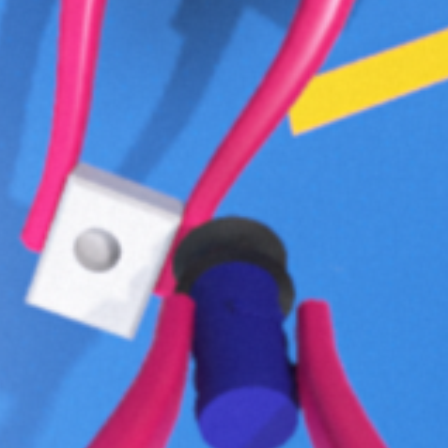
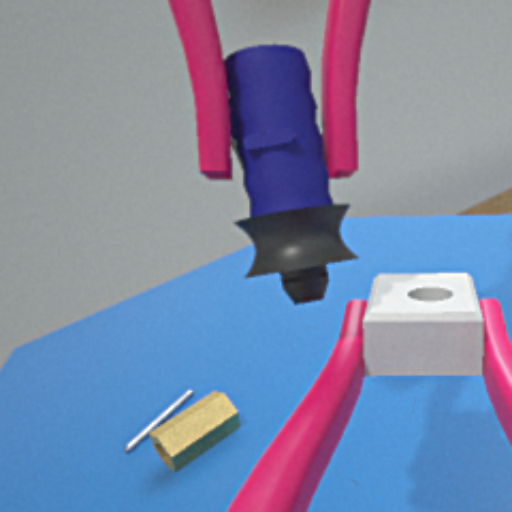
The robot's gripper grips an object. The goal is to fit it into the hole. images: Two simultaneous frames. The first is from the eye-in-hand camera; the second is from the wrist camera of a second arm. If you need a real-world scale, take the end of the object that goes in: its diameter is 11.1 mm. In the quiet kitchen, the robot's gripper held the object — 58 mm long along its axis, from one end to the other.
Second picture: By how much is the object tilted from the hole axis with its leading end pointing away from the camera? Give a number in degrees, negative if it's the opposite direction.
-14.4

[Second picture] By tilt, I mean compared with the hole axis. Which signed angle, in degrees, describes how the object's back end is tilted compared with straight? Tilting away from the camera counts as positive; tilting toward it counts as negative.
+14.4°

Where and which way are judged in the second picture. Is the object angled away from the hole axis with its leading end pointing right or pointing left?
right

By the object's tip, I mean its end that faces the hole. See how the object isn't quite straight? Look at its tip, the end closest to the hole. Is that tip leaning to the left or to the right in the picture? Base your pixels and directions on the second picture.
Right

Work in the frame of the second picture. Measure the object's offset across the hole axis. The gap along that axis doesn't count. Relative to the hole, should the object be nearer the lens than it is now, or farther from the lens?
Farther
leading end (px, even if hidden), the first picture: (227, 245)
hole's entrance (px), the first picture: (97, 250)
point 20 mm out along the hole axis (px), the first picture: (83, 279)
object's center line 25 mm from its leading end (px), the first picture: (235, 310)
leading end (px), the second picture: (309, 301)
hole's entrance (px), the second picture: (430, 294)
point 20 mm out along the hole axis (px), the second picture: (430, 219)
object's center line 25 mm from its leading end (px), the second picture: (290, 198)
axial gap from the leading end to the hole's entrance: 3.0 mm
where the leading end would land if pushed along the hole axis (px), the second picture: (309, 313)
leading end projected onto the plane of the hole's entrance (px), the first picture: (227, 241)
